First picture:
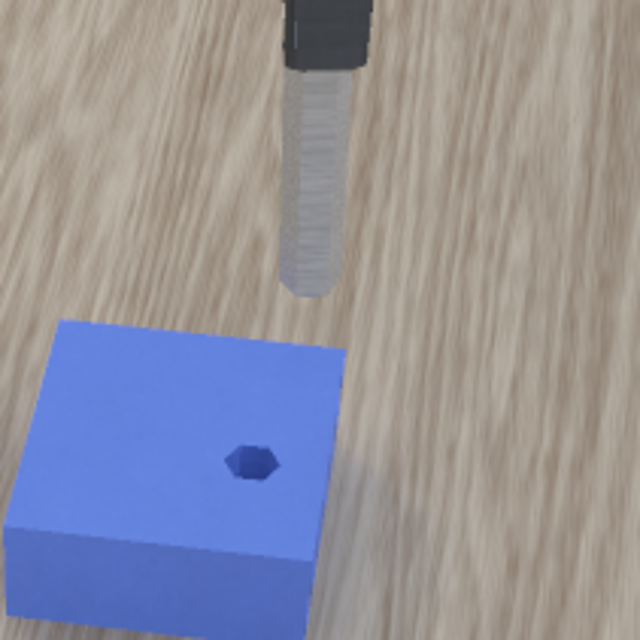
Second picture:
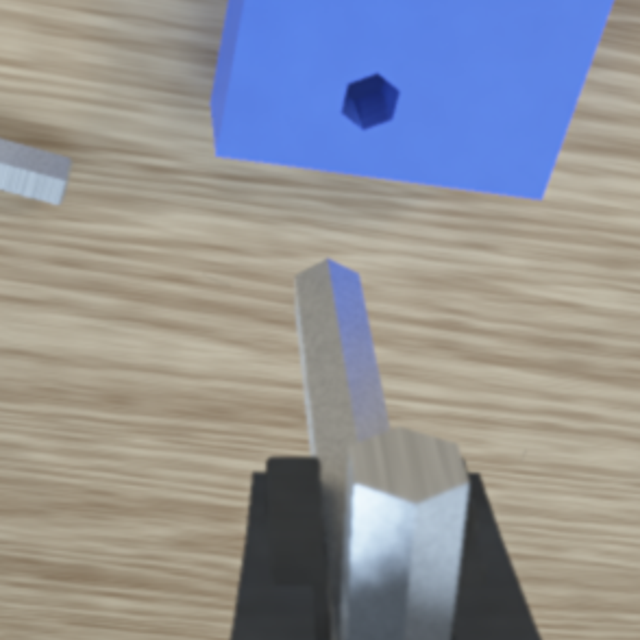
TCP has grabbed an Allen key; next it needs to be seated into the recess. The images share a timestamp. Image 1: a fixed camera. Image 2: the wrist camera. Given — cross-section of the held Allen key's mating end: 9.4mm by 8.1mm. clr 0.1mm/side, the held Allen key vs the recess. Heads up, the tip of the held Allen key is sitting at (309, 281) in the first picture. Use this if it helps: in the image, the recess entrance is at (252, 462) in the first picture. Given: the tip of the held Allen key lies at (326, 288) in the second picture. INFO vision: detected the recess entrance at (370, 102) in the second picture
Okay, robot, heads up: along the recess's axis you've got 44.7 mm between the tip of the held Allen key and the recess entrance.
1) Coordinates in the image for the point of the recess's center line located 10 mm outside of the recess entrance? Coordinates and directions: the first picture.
(255, 414)
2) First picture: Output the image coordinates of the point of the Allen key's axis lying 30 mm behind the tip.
(316, 105)
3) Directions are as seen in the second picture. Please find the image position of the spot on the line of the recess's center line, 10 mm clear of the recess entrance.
(380, 130)
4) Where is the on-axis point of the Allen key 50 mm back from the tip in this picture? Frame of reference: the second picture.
(365, 545)
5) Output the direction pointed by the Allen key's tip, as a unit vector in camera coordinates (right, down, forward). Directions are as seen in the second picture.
[-0.01, -0.56, 0.83]
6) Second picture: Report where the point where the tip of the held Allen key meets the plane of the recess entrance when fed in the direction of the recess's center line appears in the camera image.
(292, 135)
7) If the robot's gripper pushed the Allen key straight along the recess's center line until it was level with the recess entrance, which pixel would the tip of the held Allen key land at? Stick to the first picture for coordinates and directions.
(288, 510)
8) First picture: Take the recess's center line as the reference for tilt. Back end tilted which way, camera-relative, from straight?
Toward the camera.
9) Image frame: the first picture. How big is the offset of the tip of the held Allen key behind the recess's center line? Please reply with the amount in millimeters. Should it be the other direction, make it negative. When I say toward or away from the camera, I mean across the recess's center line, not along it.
-11
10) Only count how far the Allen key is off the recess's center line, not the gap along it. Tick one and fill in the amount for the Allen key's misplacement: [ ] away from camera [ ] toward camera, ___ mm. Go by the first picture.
Toward camera, 11 mm
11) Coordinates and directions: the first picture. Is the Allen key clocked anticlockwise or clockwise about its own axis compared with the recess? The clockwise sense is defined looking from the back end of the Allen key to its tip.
anticlockwise
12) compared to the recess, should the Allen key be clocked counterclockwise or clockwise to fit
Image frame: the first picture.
clockwise
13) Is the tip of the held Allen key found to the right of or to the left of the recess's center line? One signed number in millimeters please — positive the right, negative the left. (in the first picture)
7
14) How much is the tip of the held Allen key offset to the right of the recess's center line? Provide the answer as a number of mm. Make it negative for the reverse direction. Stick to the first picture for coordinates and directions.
7
